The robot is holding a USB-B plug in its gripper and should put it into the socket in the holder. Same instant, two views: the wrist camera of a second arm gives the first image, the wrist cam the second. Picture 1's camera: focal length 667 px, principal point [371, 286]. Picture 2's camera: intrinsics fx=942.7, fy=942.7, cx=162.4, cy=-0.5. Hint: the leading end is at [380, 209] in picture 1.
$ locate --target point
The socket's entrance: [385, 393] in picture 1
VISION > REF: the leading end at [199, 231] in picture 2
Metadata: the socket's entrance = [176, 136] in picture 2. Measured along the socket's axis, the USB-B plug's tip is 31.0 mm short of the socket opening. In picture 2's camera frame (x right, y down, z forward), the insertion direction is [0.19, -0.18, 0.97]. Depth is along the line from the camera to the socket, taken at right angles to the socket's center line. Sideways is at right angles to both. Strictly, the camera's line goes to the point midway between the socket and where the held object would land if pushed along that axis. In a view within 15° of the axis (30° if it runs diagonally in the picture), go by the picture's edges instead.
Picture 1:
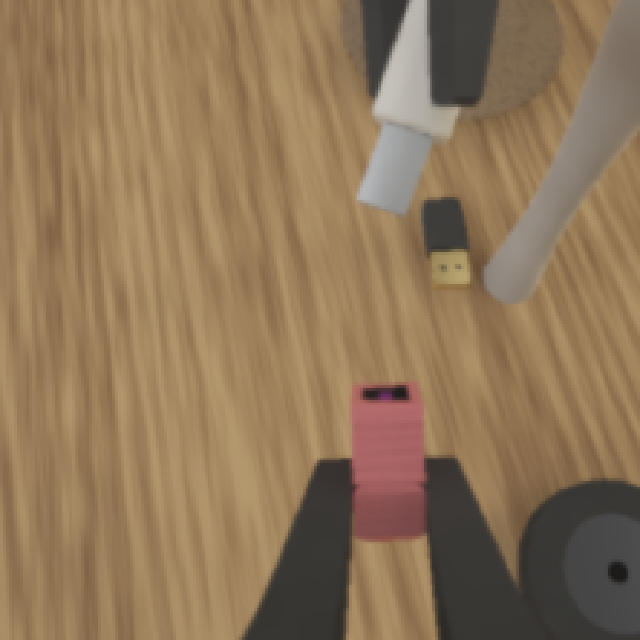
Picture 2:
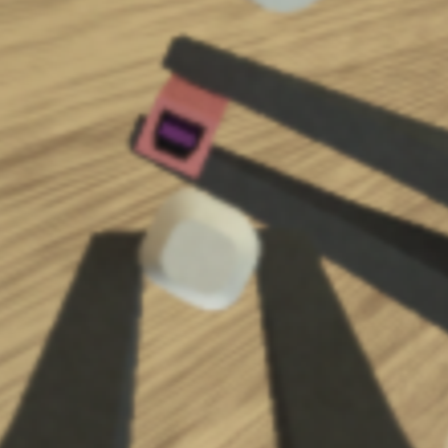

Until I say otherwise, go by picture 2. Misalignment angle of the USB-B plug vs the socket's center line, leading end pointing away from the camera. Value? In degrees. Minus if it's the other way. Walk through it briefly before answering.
If it were straight, the USB-B plug would be seen about 26° from end-on
It's seen about 5° from end-on
Its back end leans 26 - 5 = 21° towards the camera, so its leading end points away from the camera
Final answer: 21
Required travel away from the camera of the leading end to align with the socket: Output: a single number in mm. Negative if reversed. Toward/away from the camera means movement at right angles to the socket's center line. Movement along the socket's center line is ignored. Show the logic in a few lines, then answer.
Picture 2: leading end at [199, 231], socket at [176, 136]
Picture 1: leading end at [380, 209], socket at [385, 393]
Let g be the gap along the axis, d the offset away from picture 2's camera, and s the offset to the right in picture 2
s ≈ 9.6 mm
In picture 2 it looks 10.6 mm out along the axis: 0.36 g + 0.93 d - 0.07 s = 10.6
In picture 1 it looks 26.9 mm out along the axis: 0.96 g - 0.29 s = 26.9
Solving: g = 30.9 mm, d = 0.2 mm
Final answer: -0.2
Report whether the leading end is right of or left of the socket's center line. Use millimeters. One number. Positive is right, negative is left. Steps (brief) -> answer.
Leading end at [199, 231], socket at [176, 136]
Gap along the axis ≈ 31.0 mm
Pushed straight in, it lands at [225, 159]
Its miss has a component of 53.4 px right
Scale that way ≈ 5.56 px/mm
Offset = 53.4 / 5.56 = 9.6 mm
Final answer: 9.6
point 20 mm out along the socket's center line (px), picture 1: [382, 275]
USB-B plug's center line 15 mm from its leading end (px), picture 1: [415, 110]
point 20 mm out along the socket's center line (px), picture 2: [155, 176]
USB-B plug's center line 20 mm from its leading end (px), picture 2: [199, 244]
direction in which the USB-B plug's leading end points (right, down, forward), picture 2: [0.04, 0.16, 0.99]
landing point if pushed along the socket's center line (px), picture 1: [386, 411]
